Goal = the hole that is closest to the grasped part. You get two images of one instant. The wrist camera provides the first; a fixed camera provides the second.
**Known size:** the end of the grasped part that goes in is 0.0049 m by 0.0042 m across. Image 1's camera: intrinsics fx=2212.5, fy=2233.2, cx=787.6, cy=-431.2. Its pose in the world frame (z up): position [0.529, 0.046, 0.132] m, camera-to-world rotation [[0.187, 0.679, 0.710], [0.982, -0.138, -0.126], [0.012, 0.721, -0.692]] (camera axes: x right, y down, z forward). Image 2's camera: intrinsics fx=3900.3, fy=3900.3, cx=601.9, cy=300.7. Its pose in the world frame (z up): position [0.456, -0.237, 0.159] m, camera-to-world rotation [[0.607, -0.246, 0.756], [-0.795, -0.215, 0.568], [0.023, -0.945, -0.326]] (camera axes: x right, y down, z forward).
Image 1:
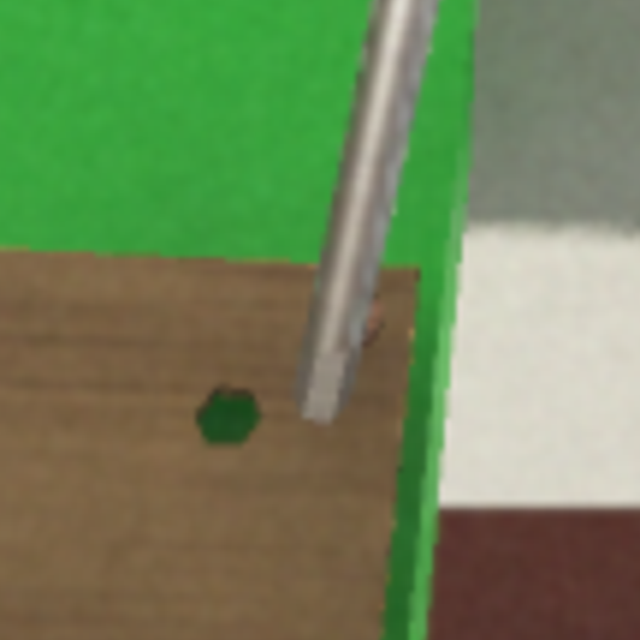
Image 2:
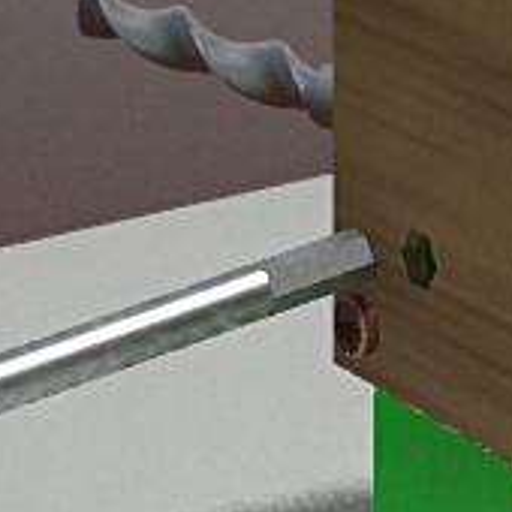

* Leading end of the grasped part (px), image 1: (320, 400)
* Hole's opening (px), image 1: (228, 416)
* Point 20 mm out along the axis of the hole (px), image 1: (213, 308)
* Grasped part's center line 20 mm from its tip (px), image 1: (353, 246)
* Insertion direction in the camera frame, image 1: [-0.12, 0.69, 0.72]
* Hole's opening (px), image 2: (418, 259)
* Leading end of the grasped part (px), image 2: (366, 252)
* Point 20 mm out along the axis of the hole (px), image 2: (214, 298)
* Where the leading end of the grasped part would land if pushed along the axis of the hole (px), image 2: (373, 251)
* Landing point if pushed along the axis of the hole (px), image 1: (320, 404)
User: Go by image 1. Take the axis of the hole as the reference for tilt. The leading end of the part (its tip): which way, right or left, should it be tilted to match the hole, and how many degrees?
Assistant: Right, 10°
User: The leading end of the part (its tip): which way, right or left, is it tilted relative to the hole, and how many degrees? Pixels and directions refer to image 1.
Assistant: Left, 10°
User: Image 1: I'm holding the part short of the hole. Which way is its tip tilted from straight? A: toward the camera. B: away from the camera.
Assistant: A
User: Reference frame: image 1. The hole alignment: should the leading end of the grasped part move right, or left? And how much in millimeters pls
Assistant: 7.6 mm left
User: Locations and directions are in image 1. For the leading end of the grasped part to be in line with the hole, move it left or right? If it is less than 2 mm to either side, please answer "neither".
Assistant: Left
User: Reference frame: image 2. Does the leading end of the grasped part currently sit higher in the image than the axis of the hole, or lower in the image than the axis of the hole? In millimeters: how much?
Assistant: 1.5 mm higher
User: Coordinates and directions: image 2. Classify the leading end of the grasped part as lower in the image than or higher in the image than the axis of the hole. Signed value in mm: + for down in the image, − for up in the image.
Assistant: -1.5
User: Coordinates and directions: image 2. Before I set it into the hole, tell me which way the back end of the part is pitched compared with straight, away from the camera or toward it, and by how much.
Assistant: Away from the camera by 12°
